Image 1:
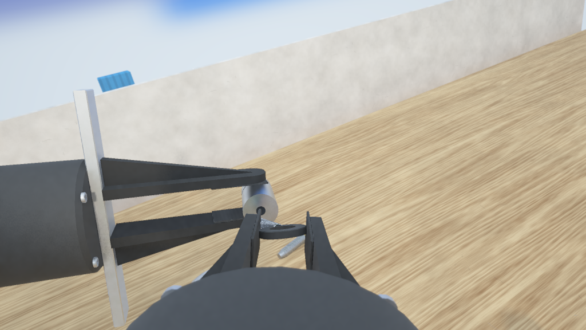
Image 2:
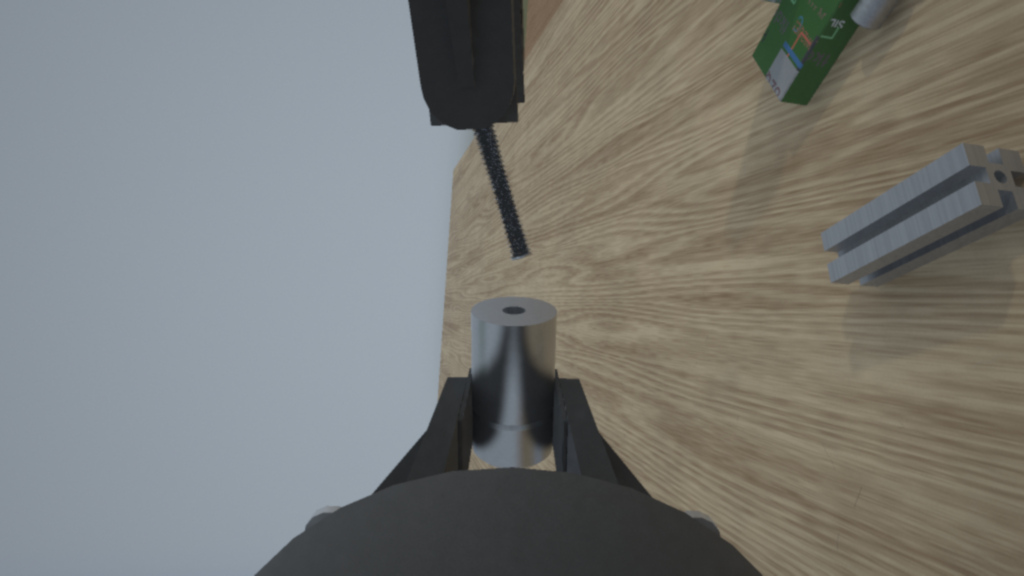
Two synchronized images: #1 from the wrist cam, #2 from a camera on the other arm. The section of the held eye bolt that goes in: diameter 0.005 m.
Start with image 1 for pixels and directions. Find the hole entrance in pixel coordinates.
(260, 210)

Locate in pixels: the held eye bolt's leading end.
(261, 223)

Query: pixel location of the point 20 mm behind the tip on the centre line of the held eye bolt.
(271, 226)

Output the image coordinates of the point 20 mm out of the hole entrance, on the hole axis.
(263, 226)

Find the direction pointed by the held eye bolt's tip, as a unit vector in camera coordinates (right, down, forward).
[-0.31, 0.06, 0.95]

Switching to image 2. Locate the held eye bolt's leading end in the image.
(522, 257)

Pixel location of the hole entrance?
(513, 310)

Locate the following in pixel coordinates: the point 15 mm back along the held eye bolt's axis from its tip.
(501, 190)

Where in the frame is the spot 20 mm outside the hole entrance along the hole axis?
(514, 222)

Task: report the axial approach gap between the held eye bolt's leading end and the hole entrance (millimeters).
13 mm

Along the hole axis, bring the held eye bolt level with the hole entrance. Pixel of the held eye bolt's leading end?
(521, 311)

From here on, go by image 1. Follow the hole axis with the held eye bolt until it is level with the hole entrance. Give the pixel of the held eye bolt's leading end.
(259, 213)

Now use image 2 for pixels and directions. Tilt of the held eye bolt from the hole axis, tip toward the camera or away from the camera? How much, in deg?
Toward, 10°

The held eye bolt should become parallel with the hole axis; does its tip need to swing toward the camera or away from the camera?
Away

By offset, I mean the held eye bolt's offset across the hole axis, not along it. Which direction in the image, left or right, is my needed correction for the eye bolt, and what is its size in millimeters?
Left, 2 mm

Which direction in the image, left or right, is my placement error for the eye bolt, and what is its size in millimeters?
Right, 2 mm

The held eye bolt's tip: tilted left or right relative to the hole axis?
Right
